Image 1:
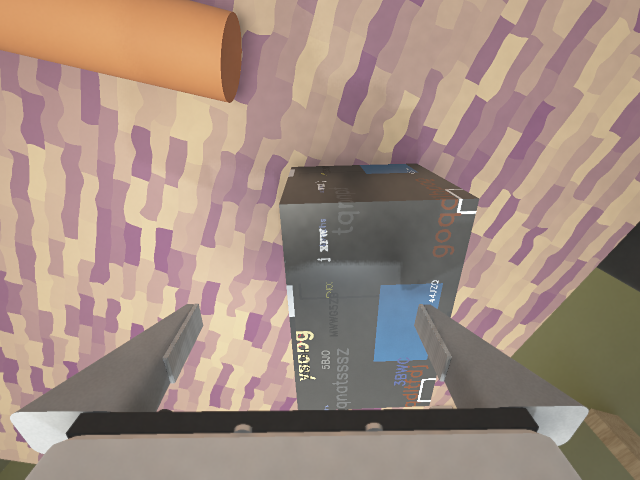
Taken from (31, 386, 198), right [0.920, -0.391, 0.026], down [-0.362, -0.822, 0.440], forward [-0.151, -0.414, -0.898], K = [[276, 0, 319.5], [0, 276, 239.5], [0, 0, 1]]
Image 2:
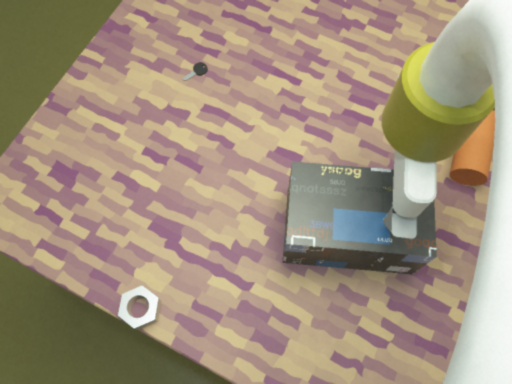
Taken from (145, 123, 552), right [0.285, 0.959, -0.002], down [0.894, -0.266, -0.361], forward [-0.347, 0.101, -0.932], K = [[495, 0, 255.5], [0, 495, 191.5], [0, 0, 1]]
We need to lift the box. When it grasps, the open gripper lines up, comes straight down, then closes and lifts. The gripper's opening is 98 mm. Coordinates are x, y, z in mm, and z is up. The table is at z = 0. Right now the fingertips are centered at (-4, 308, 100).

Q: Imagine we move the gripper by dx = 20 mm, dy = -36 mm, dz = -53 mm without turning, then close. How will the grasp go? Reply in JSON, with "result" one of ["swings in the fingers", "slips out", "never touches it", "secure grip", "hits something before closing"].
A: {"result": "secure grip"}
